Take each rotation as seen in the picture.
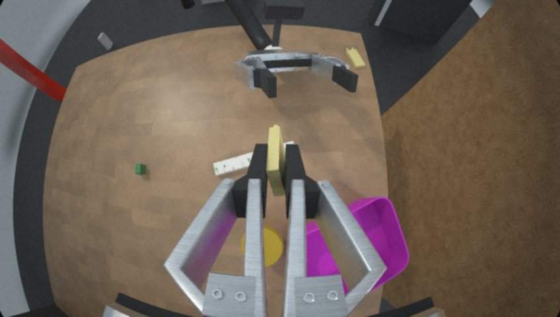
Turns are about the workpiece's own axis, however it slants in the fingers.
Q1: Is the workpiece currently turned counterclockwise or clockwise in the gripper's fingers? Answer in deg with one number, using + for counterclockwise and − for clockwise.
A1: +12

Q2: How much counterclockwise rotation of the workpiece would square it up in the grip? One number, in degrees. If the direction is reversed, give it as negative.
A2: -12

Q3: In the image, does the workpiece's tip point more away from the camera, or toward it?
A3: away
